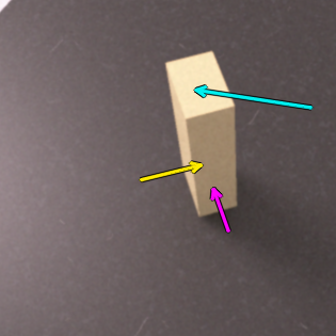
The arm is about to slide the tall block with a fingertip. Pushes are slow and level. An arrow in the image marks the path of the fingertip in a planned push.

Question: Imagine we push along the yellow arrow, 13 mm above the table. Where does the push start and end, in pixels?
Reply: From (141, 179) to (200, 165)

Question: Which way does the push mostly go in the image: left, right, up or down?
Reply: right

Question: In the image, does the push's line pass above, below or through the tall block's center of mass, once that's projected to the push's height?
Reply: Above it

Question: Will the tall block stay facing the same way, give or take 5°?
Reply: No.
